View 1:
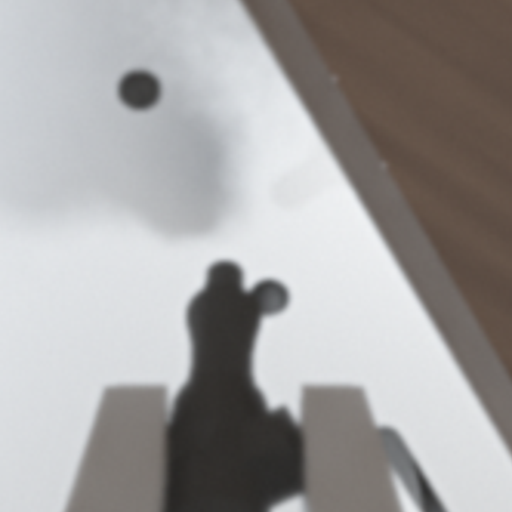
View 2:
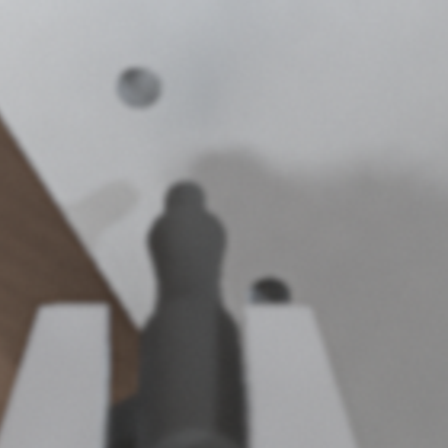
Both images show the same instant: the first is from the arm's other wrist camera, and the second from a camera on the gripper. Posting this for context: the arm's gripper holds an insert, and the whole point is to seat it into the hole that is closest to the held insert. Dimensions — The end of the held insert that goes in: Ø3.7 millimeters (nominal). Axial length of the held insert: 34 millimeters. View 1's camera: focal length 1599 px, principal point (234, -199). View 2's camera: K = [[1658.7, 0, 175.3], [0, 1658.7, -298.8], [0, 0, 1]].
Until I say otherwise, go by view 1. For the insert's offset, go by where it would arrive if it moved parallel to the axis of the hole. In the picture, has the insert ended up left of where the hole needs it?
Yes
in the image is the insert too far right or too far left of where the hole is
too far left
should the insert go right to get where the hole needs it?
yes
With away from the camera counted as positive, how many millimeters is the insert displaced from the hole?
-7 mm
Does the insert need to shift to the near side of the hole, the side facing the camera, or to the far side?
far
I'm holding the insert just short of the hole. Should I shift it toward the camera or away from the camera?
I should shift it away from the camera.
